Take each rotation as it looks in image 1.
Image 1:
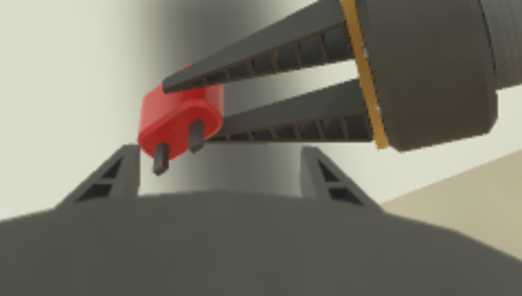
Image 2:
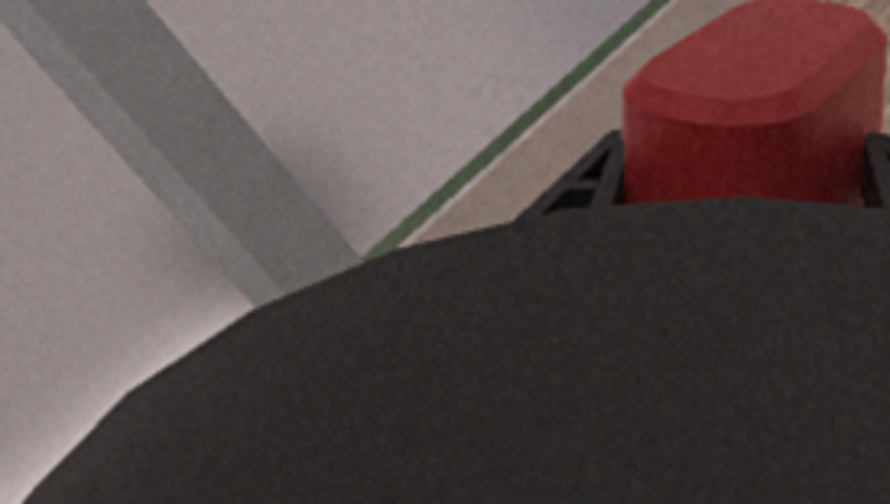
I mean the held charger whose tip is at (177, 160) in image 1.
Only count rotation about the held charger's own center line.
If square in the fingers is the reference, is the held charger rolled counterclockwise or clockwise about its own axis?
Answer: counterclockwise

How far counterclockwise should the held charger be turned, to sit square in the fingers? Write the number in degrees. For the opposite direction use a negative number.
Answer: -24
